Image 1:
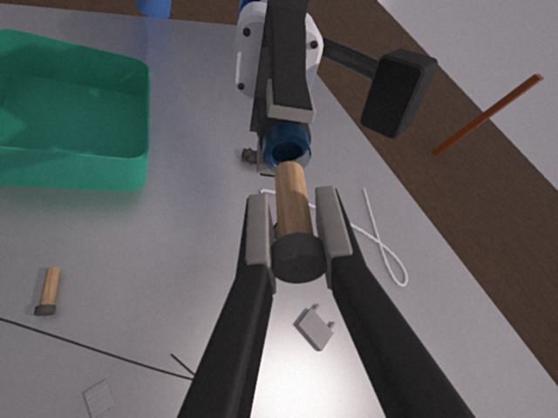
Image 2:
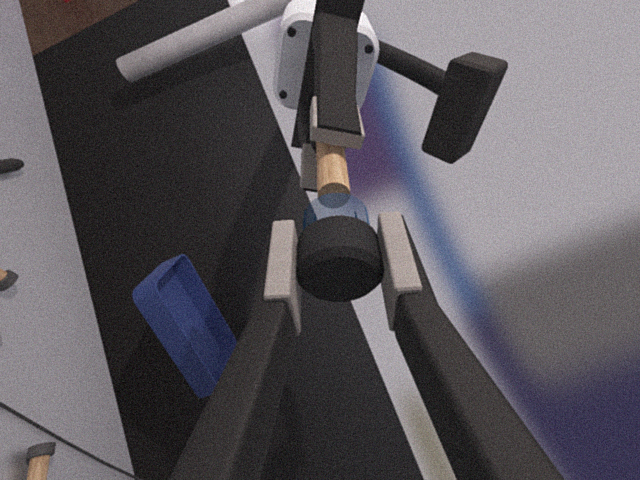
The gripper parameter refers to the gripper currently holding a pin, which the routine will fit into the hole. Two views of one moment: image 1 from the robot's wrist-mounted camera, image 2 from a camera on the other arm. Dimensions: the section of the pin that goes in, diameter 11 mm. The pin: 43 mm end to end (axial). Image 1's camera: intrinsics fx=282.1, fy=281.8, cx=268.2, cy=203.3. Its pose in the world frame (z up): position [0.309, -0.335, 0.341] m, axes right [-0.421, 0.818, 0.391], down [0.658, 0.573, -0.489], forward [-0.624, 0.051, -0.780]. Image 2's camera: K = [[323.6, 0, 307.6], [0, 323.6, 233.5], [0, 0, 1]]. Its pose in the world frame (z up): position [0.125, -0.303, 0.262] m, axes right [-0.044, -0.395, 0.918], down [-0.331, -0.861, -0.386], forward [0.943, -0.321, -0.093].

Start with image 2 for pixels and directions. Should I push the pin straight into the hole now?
Yes. It's lined up and straight, so slide it straight in.
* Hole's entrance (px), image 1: (286, 156)
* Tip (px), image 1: (288, 173)
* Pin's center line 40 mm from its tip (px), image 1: (298, 261)
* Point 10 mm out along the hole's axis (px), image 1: (288, 171)
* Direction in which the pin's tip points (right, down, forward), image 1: [-0.02, -0.70, 0.71]
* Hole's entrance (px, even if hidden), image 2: (335, 218)
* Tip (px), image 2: (333, 195)
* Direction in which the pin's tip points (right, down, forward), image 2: [-0.01, 0.71, -0.70]
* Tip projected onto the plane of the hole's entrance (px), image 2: (335, 218)
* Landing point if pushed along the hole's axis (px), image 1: (286, 156)
